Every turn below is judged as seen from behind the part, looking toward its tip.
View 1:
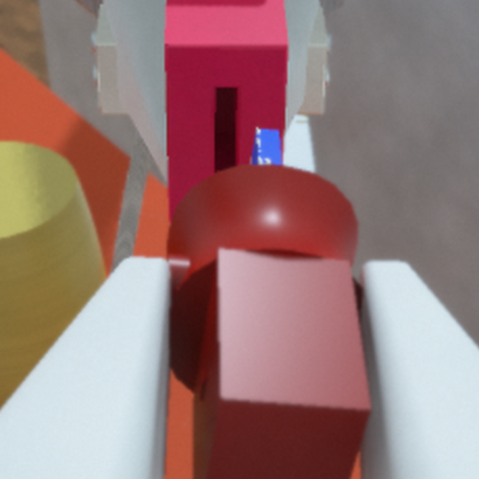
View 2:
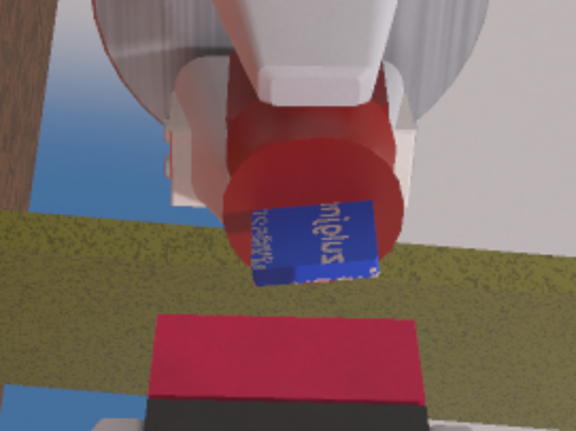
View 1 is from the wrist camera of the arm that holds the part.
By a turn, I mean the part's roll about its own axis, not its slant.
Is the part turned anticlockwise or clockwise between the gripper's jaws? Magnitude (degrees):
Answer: 7.2° clockwise
